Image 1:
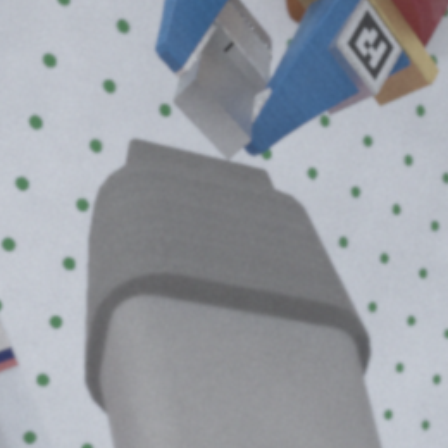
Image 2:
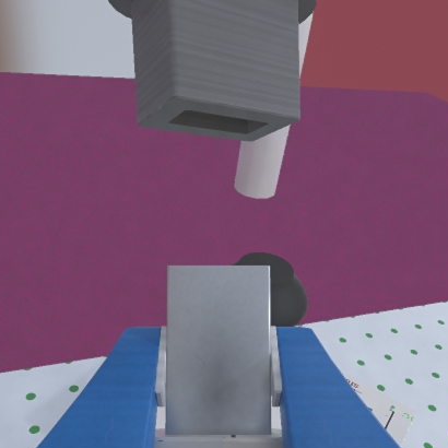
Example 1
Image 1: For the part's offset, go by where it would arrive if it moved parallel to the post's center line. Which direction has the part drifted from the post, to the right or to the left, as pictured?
It has drifted to the left.
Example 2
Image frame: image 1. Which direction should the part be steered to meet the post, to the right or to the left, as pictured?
It should be steered to the right.
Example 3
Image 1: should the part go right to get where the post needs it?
yes
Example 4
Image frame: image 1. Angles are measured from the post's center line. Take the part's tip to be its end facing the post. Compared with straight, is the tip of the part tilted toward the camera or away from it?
The tip is tilted 9° away from the camera.
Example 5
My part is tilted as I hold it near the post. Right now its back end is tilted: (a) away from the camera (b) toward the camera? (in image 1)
b
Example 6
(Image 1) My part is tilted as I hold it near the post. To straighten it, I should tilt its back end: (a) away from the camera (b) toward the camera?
a
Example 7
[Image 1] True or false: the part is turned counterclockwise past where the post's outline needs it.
True
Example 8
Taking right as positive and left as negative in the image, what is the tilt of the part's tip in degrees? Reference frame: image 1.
-9°
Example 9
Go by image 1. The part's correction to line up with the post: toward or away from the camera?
Toward
